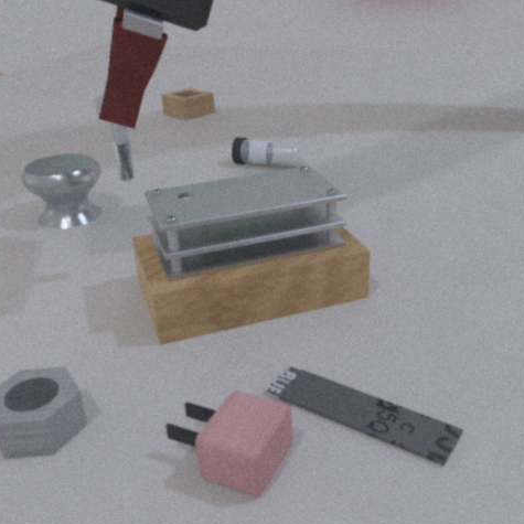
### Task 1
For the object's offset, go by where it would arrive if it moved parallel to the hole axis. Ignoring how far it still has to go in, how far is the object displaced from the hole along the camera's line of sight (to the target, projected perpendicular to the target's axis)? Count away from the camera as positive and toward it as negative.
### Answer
+27 mm

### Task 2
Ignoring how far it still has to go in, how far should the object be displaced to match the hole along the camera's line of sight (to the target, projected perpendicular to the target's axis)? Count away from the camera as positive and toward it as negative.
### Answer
-27 mm

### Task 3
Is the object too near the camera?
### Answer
No

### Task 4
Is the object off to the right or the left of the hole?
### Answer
It's off to the left.

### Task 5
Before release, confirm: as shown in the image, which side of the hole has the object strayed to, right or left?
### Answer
Left

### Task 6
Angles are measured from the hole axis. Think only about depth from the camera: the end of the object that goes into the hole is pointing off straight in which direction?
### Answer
Away from the camera

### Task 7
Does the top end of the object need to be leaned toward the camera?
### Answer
No
